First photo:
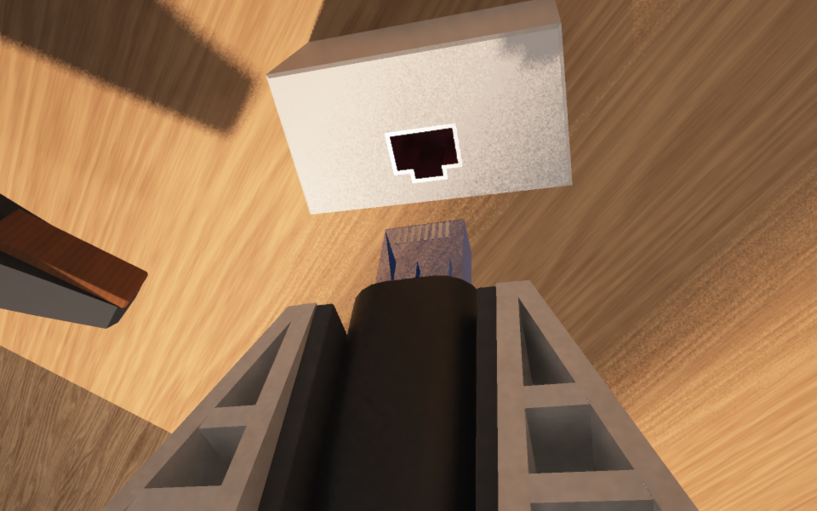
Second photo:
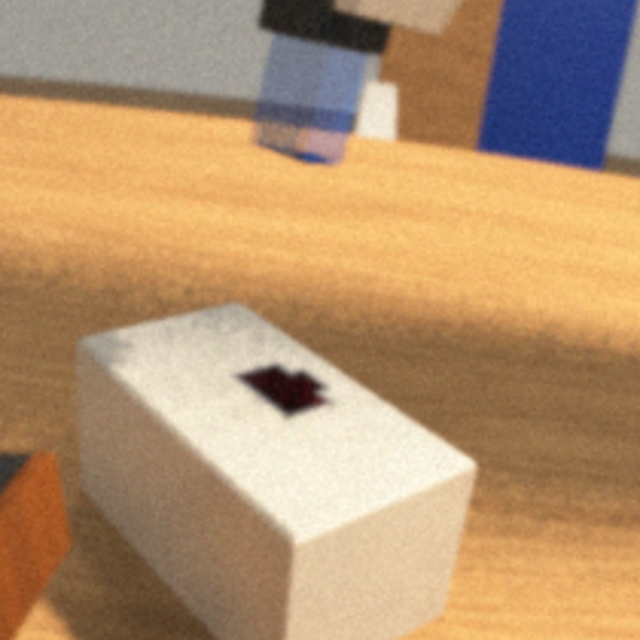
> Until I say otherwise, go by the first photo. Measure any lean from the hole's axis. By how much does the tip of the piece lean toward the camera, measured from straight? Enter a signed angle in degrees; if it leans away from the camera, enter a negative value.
7.2°
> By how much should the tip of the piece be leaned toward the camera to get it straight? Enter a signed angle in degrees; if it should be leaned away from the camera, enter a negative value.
-7.2°
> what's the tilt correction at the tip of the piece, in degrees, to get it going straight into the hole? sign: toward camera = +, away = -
-7.2°
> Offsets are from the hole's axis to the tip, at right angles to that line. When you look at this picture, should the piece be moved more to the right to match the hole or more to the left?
left
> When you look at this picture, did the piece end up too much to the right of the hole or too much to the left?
right
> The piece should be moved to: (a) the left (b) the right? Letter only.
a
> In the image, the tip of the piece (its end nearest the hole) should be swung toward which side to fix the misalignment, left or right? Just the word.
right
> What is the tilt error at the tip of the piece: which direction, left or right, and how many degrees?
Left, 5.8°
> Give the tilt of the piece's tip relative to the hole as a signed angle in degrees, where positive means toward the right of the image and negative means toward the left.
-5.8°
